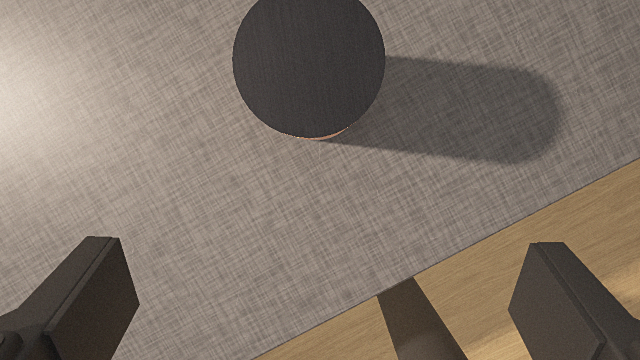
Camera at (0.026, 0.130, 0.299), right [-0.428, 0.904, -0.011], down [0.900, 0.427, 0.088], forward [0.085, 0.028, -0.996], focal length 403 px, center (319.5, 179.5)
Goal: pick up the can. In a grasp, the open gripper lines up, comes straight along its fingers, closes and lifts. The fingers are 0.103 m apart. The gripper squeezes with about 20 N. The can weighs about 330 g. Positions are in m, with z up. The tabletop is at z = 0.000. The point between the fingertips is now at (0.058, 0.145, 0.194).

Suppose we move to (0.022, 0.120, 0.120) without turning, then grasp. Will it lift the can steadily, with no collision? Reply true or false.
false

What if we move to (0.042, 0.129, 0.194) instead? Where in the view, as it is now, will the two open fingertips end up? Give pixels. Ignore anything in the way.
(99, 195) and (492, 200)

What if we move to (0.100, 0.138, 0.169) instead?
(99, 350) and (403, 355)

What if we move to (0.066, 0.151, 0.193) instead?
(140, 308) and (521, 313)

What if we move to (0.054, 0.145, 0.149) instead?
(192, 224) and (464, 227)

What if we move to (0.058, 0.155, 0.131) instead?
(224, 235) and (467, 238)

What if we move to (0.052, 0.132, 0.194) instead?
(93, 234) and (482, 239)
